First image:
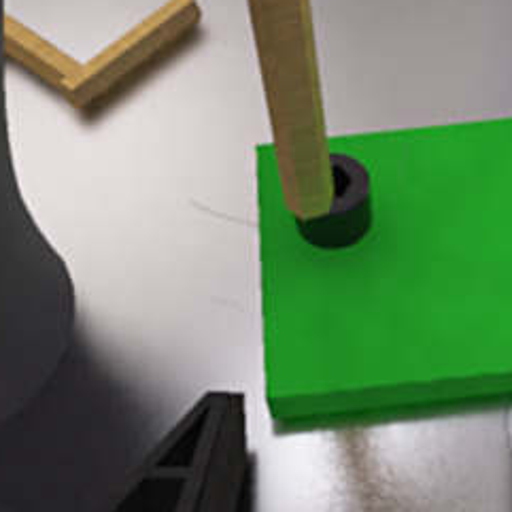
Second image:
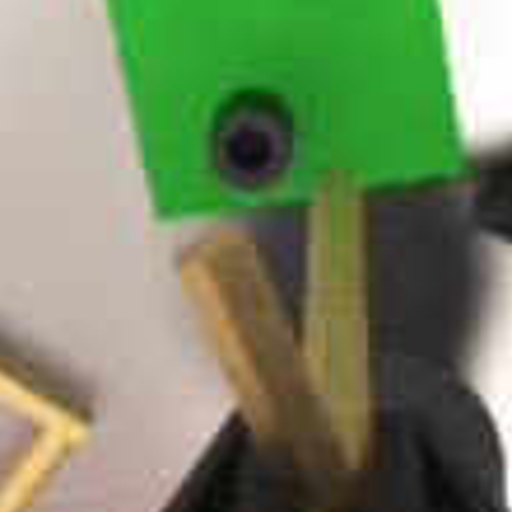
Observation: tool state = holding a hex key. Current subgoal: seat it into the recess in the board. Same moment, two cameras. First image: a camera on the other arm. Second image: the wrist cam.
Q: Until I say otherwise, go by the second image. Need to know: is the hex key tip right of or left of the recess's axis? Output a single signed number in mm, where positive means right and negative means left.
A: 11.2
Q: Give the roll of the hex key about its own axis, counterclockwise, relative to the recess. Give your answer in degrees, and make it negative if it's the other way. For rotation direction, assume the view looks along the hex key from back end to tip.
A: 12
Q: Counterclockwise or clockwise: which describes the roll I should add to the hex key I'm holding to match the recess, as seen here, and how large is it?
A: Clockwise, 12°.
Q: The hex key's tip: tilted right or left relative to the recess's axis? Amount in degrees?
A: 0°
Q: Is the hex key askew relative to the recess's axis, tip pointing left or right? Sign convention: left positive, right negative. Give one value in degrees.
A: 0
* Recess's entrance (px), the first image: x=329, y=182
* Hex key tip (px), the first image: x=310, y=201
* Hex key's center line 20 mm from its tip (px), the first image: x=292, y=90
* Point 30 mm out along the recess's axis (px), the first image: x=308, y=21
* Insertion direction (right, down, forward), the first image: [0.04, 0.61, 0.79]
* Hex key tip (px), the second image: x=336, y=183
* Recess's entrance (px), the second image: x=249, y=150
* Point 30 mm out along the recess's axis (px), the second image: x=235, y=245
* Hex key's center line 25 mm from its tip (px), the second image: x=336, y=269
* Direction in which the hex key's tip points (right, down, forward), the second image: [0.01, -0.31, 0.95]
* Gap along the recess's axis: 10.4 mm
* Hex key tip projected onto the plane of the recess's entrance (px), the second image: x=336, y=153
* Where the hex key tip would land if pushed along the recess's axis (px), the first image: x=317, y=248
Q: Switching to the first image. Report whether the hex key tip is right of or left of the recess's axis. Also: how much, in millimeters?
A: 2.9 mm left
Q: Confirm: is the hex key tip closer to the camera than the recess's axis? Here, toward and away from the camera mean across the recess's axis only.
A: Yes
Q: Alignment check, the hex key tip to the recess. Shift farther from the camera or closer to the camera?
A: Farther
